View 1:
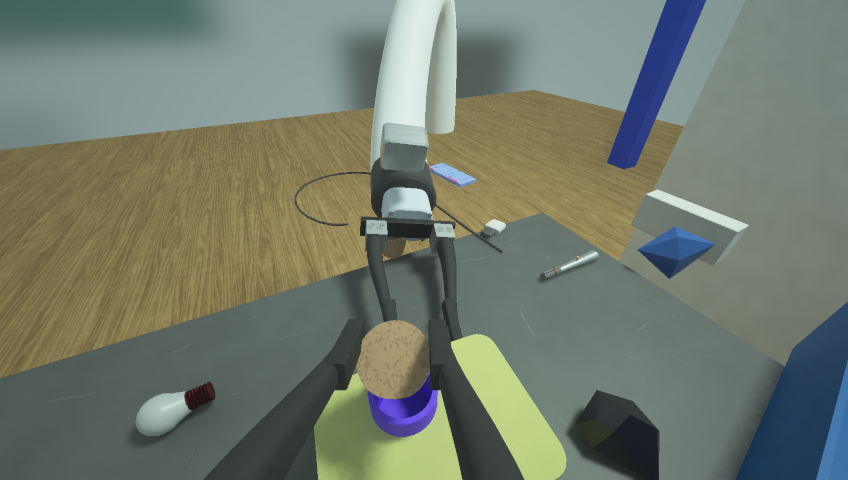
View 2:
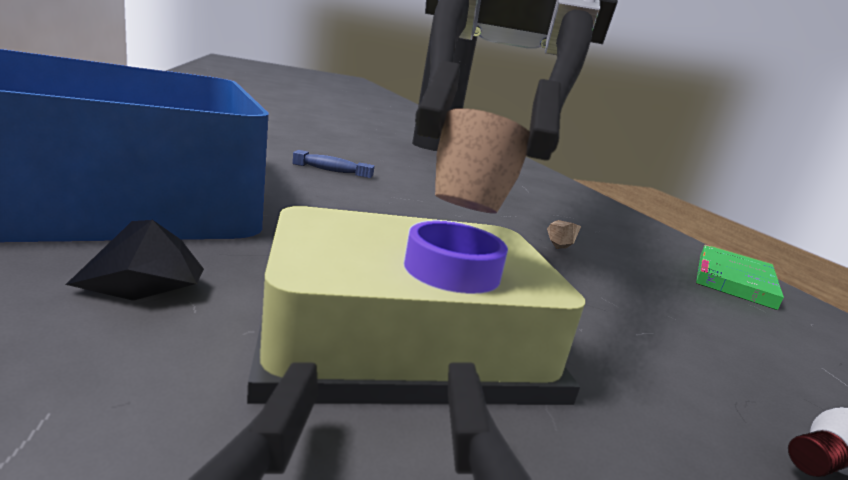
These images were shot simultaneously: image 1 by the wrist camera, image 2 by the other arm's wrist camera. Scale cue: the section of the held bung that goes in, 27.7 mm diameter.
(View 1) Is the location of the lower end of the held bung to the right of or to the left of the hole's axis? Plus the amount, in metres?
0.000 m

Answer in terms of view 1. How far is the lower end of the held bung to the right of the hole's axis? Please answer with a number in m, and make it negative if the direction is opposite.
0.000

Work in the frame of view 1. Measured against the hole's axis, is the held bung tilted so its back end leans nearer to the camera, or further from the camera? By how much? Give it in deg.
22 degrees nearer

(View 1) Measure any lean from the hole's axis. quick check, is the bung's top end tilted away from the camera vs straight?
no

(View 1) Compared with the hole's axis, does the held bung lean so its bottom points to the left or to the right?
Right

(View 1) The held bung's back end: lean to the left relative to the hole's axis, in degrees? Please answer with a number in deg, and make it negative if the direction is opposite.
7

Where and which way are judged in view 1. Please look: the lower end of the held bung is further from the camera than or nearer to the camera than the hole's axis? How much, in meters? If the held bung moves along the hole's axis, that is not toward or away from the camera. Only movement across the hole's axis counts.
0.002 m further

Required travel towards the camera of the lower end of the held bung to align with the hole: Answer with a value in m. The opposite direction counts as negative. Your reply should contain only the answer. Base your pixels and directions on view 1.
0.002
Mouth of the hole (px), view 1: [403, 387]
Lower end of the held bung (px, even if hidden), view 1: [401, 367]
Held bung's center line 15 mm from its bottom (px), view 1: [397, 362]
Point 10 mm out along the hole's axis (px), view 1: [402, 375]
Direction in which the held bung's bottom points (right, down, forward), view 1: [0.07, 0.52, 0.85]
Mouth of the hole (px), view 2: [458, 237]
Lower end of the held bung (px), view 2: [465, 203]
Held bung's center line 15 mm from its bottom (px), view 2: [478, 160]
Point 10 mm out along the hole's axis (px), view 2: [464, 210]
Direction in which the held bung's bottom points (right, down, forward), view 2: [-0.29, 0.96, -0.04]
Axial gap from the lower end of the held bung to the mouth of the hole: 0.013 m
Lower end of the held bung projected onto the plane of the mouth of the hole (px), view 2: [458, 240]
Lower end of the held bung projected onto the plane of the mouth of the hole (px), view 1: [403, 382]
